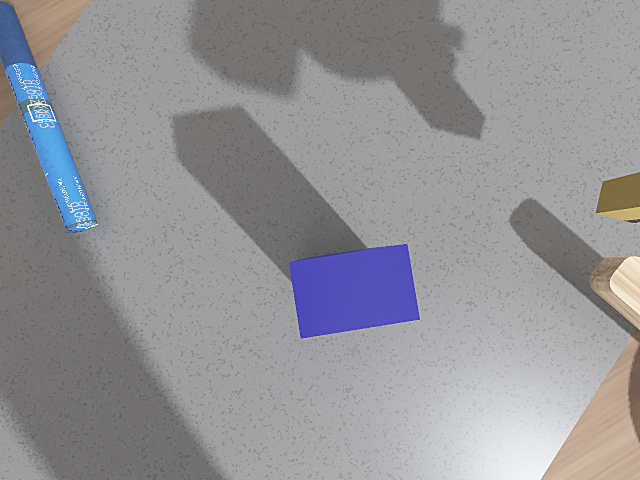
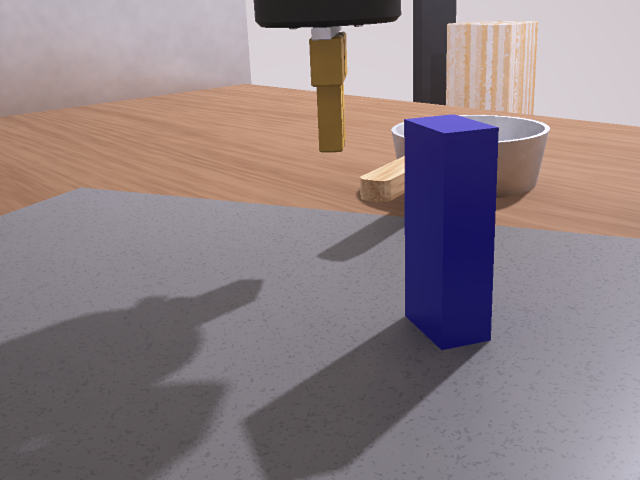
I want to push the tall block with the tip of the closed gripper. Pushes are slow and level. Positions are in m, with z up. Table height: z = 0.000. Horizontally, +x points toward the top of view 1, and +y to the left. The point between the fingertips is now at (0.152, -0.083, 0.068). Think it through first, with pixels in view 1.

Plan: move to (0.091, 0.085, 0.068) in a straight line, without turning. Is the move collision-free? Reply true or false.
Path of the gripper's tip: (630, 206) to (235, 352)
Height above the table: 0.068 m to 0.068 m
After 0.085 m, a finger hits the tall block at (413, 289).
Answer: false
